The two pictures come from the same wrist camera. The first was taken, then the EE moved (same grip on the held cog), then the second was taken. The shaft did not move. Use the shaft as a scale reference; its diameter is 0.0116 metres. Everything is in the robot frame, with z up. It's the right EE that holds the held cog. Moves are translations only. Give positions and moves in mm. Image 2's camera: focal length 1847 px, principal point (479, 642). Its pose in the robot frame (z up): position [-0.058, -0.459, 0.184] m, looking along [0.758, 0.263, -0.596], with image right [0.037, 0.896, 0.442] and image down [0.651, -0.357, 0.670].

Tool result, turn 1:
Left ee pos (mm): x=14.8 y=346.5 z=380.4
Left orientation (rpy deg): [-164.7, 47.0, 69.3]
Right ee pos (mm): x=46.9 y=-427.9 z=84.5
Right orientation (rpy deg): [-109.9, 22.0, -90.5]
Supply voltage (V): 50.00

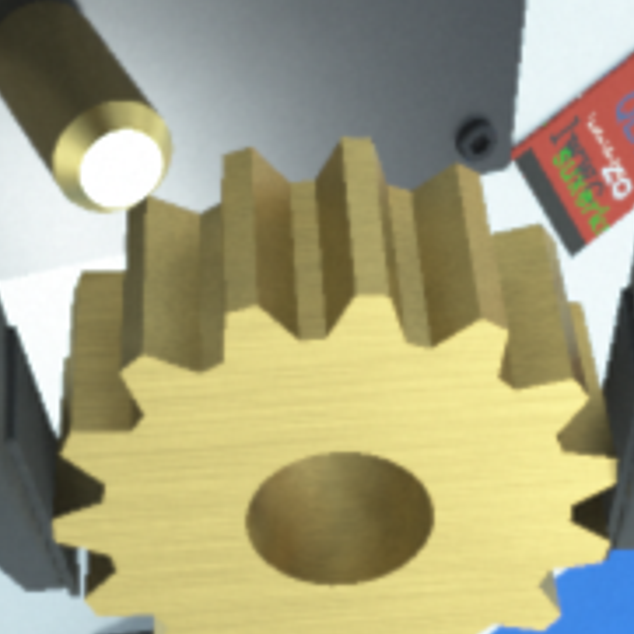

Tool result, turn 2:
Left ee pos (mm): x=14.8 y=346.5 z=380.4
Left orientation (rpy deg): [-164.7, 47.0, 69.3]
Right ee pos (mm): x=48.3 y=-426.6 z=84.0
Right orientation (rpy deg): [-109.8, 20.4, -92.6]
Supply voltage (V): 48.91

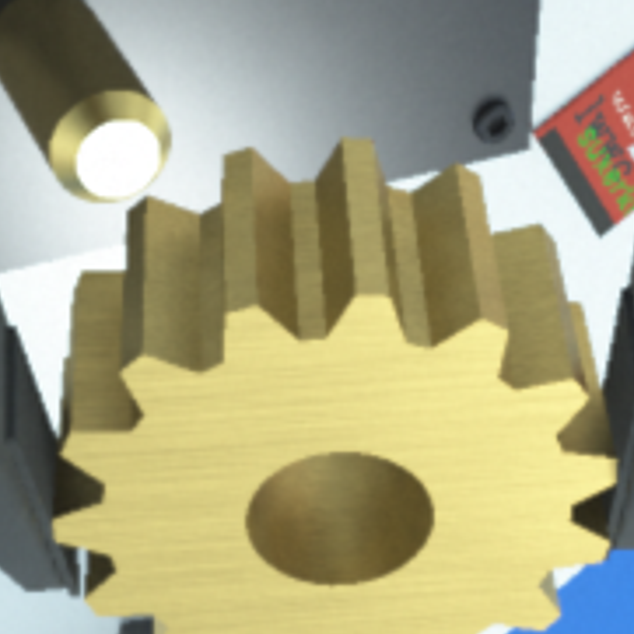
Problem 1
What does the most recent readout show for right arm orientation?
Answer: [-109.8, 20.4, -92.6]

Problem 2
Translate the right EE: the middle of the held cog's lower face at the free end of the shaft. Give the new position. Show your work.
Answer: Now at x=48.3 y=-426.6 z=84.0
Move by x=1.2 y=-5.4 z=-36.6
x: 48.3 + 1.2 = 49.5
y: -426.6 - 5.4 = -432.0
z: 84.0 - 36.6 = 47.4
Final answer: x=49.5 y=-432.0 z=47.4

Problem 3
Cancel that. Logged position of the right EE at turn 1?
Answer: x=46.9 y=-427.9 z=84.5

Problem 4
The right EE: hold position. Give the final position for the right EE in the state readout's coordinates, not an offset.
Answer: x=48.3 y=-426.6 z=84.0
